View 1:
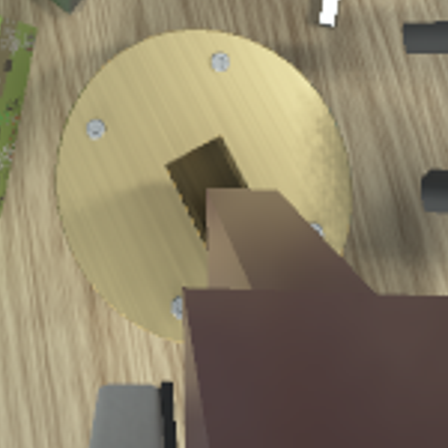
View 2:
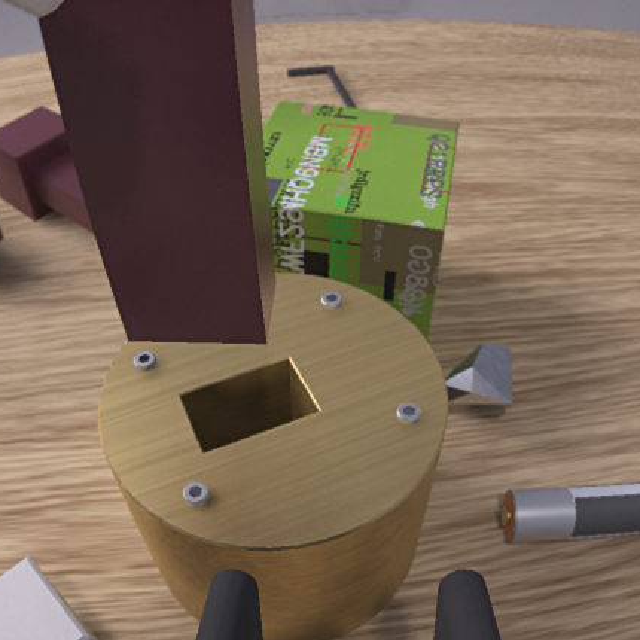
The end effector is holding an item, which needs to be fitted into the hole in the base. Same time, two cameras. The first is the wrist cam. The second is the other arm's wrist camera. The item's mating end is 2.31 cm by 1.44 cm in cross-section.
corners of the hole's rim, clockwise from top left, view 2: (179,394), (288,357), (319,410), (203,452)
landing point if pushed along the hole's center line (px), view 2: (221,411)
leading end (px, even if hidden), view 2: (204,316)
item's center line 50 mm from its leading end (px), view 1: (295,354)
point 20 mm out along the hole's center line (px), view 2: (238,332)
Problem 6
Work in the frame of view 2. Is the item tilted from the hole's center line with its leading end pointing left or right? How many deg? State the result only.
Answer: right, 1°
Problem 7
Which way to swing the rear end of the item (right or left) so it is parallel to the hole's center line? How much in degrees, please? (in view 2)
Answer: right, 1°
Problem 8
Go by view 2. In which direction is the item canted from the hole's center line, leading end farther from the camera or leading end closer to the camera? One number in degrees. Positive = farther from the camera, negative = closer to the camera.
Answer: 0
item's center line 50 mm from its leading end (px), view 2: (154,33)
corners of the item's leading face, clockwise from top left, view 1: (211,193), (270,194), (275,307), (214,305)
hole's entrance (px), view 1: (218,198)
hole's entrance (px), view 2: (248,402)
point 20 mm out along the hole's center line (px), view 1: (226,215)
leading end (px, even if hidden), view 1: (242,249)
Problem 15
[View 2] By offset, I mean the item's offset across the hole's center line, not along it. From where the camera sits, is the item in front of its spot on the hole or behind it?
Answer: in front
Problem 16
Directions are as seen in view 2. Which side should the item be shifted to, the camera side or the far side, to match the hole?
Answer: The far side, 1 mm.
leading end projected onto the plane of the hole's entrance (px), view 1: (228,221)
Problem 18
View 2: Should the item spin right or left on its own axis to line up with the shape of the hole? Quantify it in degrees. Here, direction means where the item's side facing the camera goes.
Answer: right, 28°
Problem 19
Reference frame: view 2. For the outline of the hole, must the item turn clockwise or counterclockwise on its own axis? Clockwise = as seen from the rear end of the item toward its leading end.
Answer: counterclockwise
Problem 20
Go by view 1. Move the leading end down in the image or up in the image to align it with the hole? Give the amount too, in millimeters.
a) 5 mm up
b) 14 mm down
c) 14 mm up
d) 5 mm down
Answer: a
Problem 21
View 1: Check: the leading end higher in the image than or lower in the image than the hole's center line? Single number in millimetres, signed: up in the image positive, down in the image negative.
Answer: -5
